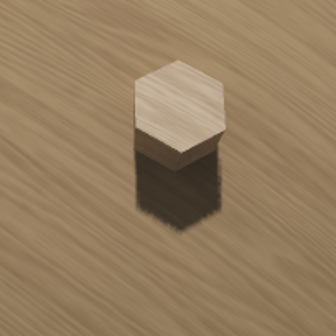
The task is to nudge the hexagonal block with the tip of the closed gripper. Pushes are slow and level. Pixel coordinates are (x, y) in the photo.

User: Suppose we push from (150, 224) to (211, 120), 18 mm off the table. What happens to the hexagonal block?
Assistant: It slides, and turns counterclockwise by about 50° (seen from above).
